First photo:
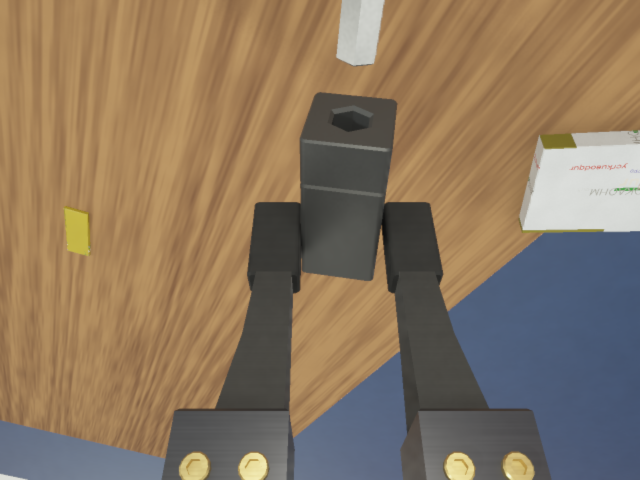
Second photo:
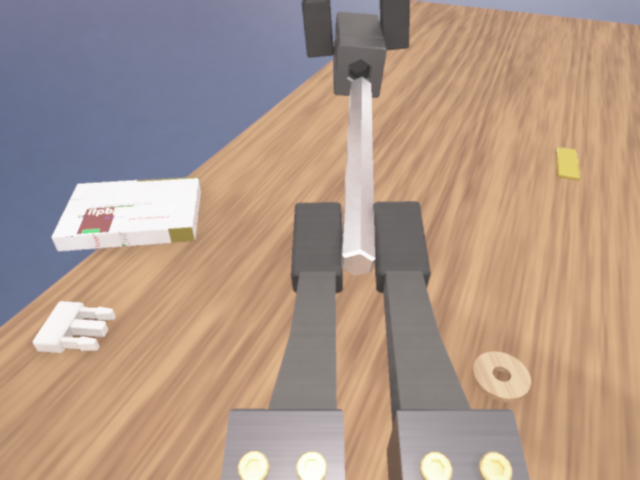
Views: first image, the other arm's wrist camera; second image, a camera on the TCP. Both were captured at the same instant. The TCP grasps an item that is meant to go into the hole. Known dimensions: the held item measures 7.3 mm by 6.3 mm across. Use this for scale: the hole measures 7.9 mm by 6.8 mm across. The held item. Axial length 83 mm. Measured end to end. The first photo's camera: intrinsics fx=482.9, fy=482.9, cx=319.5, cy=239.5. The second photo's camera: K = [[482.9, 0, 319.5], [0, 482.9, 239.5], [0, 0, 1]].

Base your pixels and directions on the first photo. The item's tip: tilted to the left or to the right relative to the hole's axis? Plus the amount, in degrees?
3° left

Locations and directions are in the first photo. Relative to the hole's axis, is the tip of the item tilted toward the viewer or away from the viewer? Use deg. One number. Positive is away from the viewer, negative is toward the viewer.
0

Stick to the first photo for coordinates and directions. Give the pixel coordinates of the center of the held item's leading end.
(356, 58)

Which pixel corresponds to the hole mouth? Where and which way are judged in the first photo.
(351, 118)

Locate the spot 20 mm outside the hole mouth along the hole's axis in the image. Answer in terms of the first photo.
(359, 5)

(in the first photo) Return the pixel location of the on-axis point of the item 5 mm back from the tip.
(360, 28)

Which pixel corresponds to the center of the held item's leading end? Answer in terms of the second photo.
(360, 87)

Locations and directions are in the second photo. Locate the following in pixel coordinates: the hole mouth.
(359, 72)

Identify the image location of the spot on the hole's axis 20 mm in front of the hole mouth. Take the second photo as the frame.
(362, 98)

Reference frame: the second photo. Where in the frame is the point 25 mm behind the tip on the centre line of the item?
(359, 123)

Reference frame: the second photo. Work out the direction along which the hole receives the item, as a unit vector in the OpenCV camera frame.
[0.02, -0.66, 0.75]

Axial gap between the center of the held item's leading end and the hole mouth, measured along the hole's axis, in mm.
11.5 mm

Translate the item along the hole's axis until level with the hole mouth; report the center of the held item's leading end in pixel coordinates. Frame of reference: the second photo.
(358, 72)

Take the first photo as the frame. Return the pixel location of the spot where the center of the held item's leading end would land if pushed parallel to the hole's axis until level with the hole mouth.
(351, 118)

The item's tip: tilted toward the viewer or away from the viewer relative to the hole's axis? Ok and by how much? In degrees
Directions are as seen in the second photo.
1° away

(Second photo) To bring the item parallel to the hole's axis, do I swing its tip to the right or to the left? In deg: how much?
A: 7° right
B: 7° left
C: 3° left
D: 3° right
C
